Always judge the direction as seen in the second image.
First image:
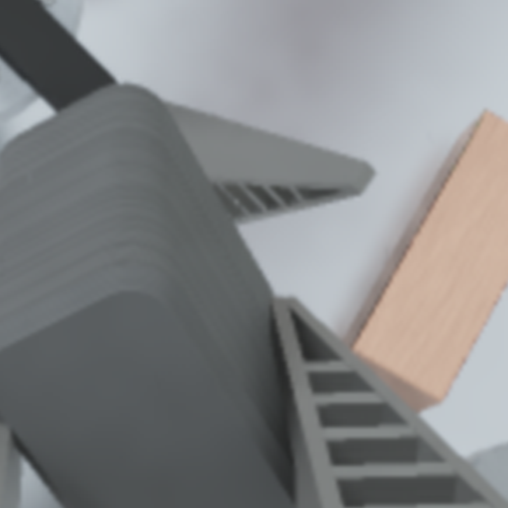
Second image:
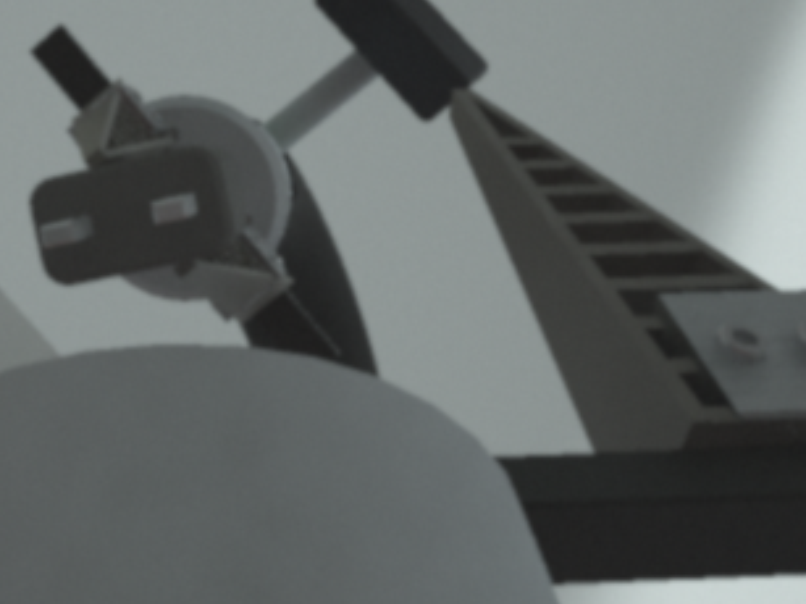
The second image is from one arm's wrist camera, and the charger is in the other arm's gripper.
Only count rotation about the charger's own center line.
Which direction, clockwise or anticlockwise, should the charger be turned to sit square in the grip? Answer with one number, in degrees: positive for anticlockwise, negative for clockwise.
28

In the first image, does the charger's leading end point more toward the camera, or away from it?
Away

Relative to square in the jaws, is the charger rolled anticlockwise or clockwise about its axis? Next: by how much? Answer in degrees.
Clockwise, 28°
